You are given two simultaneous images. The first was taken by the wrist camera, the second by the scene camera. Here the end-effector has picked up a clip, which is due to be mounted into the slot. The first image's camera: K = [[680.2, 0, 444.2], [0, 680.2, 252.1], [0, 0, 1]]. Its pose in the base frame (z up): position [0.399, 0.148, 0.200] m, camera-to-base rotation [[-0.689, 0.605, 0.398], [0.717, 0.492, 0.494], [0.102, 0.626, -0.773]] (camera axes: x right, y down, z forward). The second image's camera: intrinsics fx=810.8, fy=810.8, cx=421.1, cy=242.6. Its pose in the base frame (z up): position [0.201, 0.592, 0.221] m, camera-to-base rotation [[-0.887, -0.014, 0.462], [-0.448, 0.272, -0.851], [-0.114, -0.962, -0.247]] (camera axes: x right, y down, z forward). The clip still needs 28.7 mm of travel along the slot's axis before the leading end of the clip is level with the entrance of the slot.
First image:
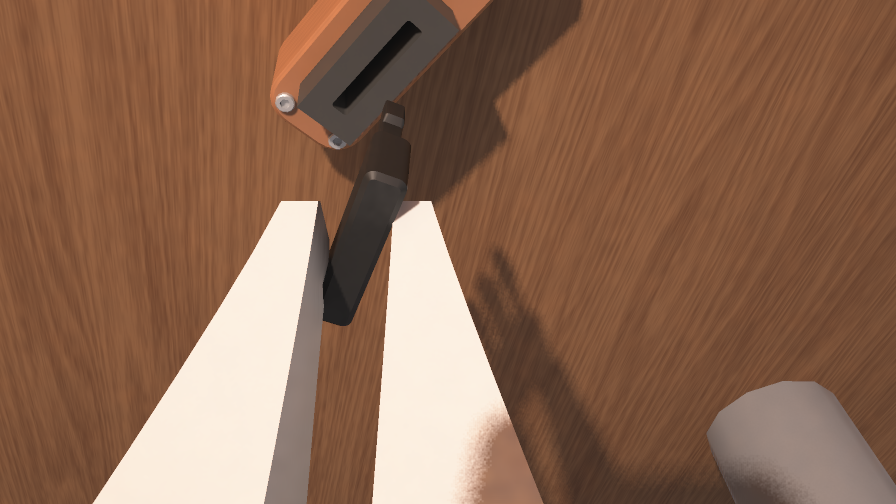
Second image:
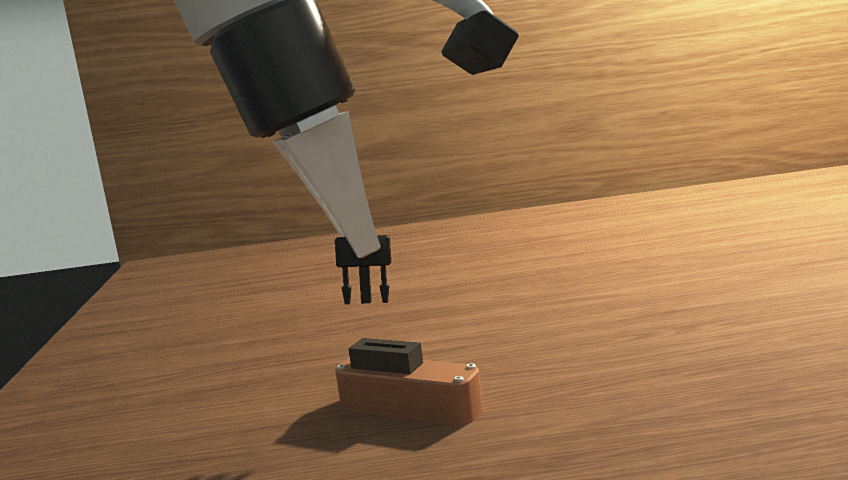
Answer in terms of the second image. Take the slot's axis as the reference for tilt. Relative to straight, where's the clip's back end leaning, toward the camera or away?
It's leaning away from the camera.
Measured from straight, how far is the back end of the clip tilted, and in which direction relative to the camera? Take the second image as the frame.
7°, away from the camera
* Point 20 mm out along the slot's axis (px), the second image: [380, 314]
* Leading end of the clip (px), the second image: [366, 303]
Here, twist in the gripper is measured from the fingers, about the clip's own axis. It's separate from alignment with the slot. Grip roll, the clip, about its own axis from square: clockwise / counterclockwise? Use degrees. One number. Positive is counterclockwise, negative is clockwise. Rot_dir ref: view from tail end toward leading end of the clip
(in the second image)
-22
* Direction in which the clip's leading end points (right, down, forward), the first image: [0.00, -0.55, 0.83]
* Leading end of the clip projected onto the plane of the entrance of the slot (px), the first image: [373, 96]
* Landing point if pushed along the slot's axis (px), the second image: [372, 347]
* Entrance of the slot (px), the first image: [375, 69]
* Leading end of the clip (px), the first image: [376, 155]
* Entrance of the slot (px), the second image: [384, 345]
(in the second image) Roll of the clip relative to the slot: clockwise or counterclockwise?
Counterclockwise
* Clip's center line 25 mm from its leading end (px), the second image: [363, 262]
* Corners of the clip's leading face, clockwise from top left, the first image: [386, 99], [405, 106], [367, 205], [348, 199]
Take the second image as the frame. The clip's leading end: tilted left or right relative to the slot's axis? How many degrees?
Left, 4 deg
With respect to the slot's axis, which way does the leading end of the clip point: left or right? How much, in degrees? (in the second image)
Left, 4 deg
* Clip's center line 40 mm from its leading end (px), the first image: [356, 256]
